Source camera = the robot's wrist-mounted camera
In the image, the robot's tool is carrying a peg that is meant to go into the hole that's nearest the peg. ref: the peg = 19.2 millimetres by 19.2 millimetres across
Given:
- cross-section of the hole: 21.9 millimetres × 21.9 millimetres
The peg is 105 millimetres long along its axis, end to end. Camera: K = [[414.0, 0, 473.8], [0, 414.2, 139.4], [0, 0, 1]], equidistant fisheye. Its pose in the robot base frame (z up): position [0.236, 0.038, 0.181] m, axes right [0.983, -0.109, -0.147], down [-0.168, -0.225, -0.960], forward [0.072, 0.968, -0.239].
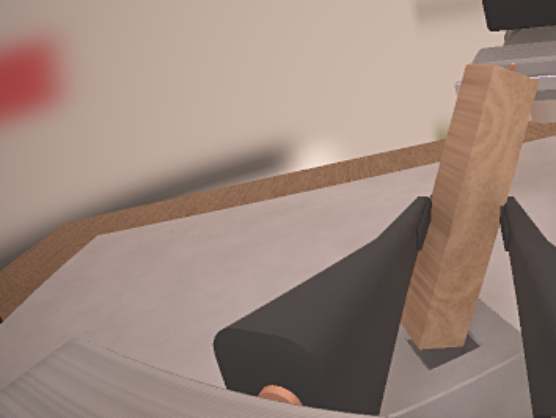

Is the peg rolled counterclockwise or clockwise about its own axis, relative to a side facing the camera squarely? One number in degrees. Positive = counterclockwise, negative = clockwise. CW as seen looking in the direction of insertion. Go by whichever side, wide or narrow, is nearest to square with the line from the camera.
33
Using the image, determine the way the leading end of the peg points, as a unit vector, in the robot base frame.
[-0.41, -0.14, -0.90]
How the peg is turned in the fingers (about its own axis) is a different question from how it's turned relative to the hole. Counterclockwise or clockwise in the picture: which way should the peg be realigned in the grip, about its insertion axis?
clockwise
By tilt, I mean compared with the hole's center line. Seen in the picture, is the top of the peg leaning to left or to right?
right
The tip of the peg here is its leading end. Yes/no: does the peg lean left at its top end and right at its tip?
no
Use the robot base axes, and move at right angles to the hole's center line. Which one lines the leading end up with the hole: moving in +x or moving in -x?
+x
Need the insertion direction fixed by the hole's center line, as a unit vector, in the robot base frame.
[0.00, 0.00, -1.00]
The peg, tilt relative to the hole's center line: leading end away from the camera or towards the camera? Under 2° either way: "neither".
Towards
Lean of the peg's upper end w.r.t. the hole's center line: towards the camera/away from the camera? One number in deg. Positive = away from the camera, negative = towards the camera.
6
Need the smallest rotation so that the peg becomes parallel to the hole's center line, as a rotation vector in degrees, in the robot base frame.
[8, -24, 0]
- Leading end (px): (430, 335)
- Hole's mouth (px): (442, 341)
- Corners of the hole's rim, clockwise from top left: (407, 338), (453, 318), (479, 344), (429, 368)
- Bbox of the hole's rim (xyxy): [407, 318, 479, 368]
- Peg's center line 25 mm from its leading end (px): (445, 280)
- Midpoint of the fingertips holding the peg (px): (465, 203)
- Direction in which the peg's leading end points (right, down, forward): [-0.26, 0.97, 0.05]
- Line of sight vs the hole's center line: 50°
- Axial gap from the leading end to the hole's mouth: 4.3 mm
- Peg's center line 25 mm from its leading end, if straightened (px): (417, 284)
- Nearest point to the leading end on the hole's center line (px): (440, 334)
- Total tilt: 26°
